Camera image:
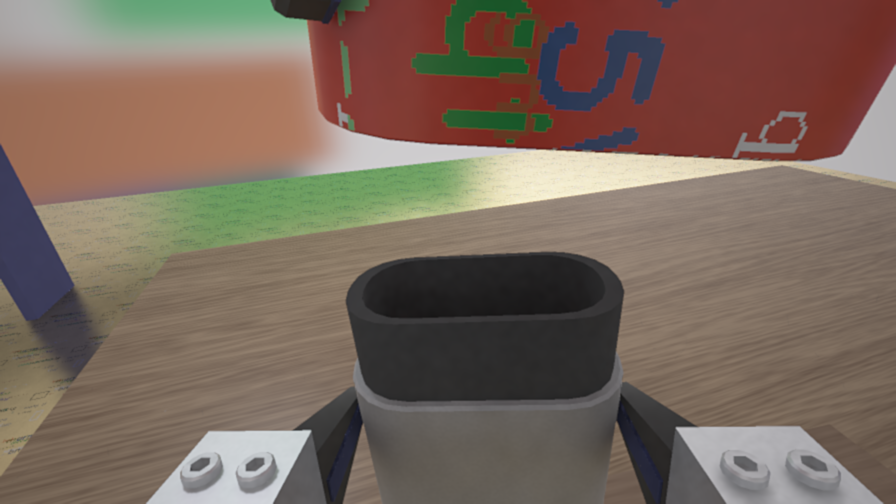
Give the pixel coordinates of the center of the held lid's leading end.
(564,113)

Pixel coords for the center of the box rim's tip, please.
(480,283)

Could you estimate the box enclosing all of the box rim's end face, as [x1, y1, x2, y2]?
[345, 251, 622, 324]

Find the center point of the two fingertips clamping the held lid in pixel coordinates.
(589,41)

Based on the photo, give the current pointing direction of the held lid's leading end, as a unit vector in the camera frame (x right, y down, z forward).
[-0.04, 0.85, 0.53]

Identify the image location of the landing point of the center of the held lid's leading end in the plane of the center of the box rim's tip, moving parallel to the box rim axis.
(553,333)

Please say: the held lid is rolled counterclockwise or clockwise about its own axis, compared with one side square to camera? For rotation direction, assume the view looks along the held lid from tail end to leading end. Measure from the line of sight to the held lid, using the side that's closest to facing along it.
counterclockwise

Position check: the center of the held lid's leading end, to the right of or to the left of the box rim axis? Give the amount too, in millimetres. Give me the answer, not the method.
right, 12.0 mm

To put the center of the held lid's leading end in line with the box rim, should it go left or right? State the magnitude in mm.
left, 12.0 mm

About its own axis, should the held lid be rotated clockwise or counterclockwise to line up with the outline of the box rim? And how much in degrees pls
clockwise, 1°

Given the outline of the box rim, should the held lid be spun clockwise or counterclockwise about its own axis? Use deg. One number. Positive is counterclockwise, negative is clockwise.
-1

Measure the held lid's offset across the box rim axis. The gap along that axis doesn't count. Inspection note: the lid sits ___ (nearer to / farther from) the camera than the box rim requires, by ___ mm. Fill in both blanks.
Nearer to, 14.7 mm

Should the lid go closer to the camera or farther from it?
Farther

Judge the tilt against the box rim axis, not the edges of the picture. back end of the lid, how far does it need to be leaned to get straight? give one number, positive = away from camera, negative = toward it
+6°
